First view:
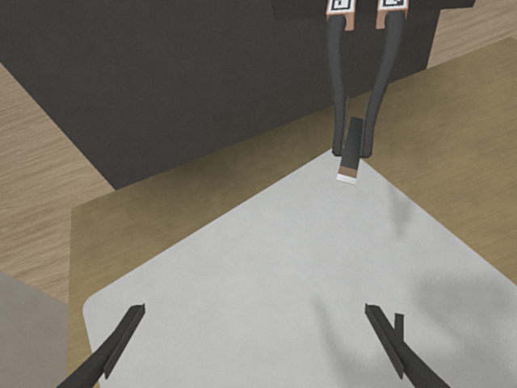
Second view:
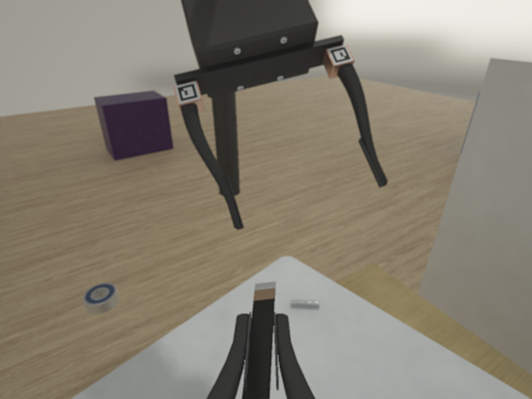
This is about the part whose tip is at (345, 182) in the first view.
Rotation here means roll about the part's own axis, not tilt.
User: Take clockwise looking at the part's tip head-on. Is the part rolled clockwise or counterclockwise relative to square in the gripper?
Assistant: clockwise
